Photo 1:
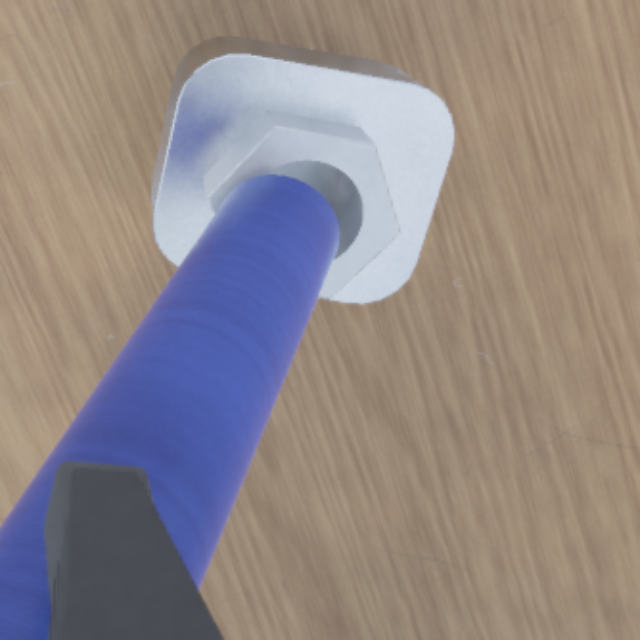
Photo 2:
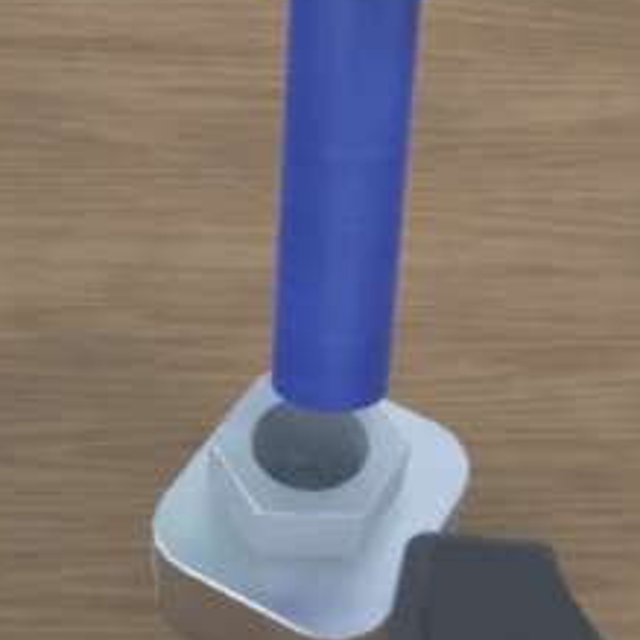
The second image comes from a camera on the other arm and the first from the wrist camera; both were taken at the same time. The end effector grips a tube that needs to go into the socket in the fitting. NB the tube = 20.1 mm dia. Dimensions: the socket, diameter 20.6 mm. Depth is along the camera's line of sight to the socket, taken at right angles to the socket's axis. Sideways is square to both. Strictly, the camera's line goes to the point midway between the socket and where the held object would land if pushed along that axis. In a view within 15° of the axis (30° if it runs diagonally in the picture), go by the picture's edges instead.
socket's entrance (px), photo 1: (303, 215)
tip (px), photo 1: (277, 229)
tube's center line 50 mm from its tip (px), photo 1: (183, 403)
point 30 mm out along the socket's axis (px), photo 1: (338, 283)
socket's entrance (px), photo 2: (310, 442)
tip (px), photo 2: (329, 384)
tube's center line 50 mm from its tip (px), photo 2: (348, 101)
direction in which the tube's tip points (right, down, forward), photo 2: [-0.05, 0.91, 0.40]
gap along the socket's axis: 10 mm
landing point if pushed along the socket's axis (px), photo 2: (325, 419)
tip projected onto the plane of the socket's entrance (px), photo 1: (270, 210)
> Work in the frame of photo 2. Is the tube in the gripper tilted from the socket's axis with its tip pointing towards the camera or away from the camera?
towards
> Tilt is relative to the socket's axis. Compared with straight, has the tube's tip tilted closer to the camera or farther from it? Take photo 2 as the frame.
Closer to the camera.
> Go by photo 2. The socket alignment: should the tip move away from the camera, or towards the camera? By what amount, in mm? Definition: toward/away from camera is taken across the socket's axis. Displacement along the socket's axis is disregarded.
towards, 6 mm
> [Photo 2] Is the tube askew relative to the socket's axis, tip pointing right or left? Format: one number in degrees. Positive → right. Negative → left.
2
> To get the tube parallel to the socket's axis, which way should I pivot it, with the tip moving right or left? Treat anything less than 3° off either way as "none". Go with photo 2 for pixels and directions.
none
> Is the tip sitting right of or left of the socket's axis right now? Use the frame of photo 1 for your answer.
left
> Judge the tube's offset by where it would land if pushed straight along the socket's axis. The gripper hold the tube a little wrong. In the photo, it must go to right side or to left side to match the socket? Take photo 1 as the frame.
Right side
